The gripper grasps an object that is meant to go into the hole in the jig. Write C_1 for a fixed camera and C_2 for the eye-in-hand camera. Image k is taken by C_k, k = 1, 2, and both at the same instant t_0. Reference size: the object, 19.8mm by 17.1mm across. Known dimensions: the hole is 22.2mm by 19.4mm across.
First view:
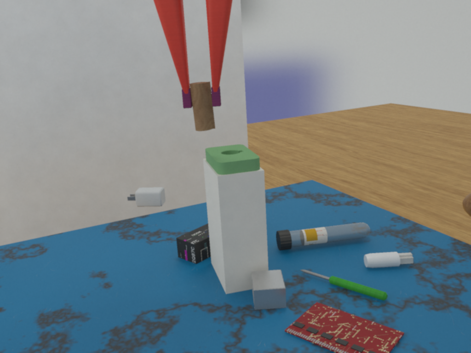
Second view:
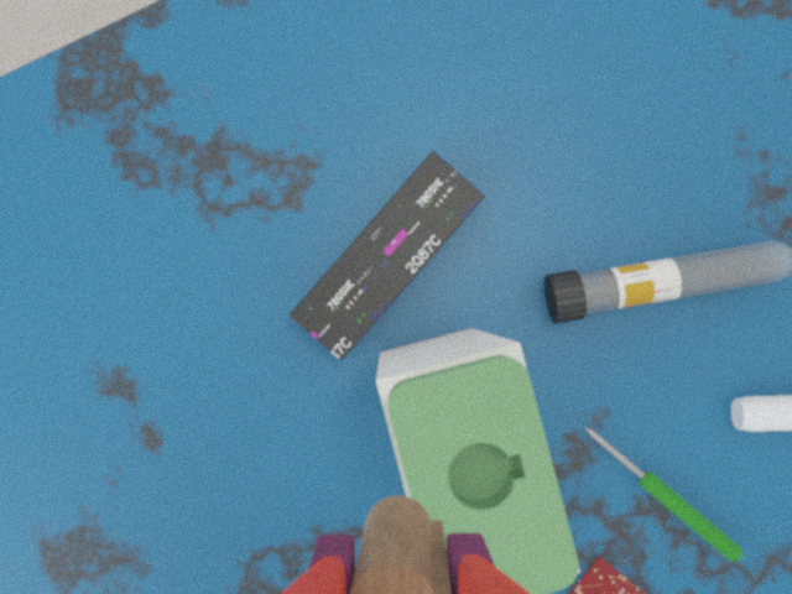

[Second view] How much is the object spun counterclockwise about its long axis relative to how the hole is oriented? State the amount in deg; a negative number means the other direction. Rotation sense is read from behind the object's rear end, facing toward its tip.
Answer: -14
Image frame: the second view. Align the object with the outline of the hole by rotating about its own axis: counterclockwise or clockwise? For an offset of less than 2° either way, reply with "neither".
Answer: Counterclockwise
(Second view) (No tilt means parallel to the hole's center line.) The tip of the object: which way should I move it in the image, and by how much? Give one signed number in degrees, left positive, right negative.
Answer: 2°
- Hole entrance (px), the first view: [230, 152]
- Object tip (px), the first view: [204, 129]
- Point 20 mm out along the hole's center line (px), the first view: [229, 133]
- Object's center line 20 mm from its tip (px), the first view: [201, 109]
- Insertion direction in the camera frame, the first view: [0.06, 0.96, 0.28]
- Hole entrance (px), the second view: [481, 476]
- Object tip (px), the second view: [398, 528]
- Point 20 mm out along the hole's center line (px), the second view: [492, 495]
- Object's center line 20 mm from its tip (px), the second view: [396, 558]
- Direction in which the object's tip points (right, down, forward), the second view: [0.03, 0.00, 1.00]
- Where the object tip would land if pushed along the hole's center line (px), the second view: [397, 499]
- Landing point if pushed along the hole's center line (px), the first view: [206, 155]
